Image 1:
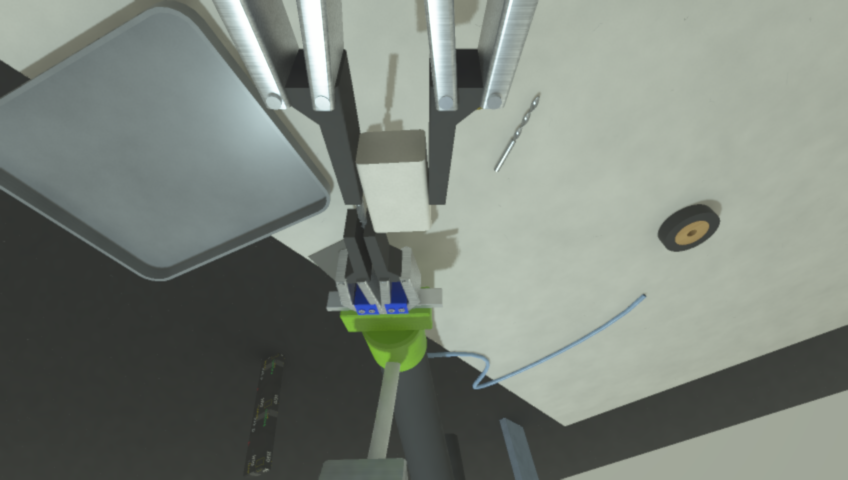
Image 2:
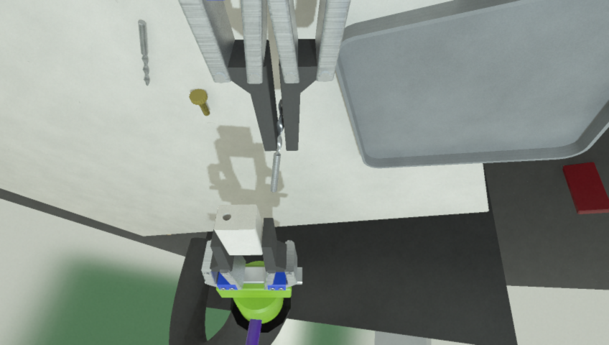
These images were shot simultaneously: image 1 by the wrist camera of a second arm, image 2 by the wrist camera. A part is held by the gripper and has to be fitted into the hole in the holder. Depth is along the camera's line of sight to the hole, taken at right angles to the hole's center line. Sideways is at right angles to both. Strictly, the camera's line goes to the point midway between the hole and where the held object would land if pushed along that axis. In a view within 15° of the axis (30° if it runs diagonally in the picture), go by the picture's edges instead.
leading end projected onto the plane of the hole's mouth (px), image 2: [274, 195]
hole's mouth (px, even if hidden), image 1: [415, 215]
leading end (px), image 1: [359, 200]
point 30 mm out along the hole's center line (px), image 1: [420, 251]
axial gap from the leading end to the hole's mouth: 0.006 m
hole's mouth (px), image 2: [226, 216]
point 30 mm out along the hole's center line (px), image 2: [214, 191]
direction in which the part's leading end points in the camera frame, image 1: [0.09, -0.22, -0.97]
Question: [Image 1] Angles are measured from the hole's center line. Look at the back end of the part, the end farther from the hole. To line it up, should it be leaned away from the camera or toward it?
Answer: Toward it
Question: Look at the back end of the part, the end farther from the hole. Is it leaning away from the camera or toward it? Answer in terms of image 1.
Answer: Away
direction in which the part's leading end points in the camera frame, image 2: [-0.14, 0.85, 0.51]
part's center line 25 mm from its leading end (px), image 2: [276, 158]
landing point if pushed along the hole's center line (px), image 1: [356, 193]
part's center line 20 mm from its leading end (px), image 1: [361, 212]
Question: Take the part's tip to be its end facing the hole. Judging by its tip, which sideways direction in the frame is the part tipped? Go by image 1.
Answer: Right
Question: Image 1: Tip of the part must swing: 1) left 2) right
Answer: 1
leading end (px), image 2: [273, 190]
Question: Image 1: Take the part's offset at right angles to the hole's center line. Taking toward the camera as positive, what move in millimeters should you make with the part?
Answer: 23 mm
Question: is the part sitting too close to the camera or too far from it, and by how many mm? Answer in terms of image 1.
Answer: too far from the camera, 23 mm
